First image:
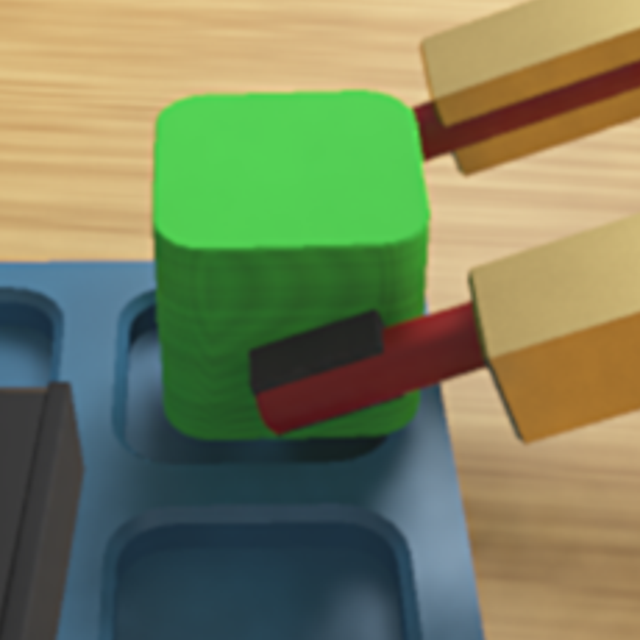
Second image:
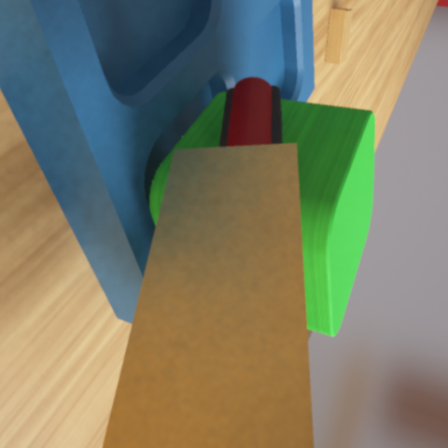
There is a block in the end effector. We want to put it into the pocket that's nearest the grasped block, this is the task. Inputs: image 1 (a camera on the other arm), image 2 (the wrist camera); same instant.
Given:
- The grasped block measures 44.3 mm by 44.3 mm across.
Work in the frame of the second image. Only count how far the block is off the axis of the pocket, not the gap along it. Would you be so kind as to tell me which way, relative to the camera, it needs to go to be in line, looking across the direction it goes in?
Away from the camera

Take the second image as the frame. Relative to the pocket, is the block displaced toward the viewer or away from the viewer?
Toward the viewer

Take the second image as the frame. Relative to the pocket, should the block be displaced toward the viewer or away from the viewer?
Away from the viewer

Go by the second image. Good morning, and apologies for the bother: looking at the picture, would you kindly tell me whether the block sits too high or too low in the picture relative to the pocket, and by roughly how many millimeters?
Too low, by 5 mm

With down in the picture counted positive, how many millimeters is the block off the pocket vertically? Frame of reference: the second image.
5 mm

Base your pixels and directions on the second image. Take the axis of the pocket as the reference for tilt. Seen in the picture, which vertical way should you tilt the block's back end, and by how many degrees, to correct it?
Down, 2°

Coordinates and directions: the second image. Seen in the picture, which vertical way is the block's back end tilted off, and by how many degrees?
Up, 2°
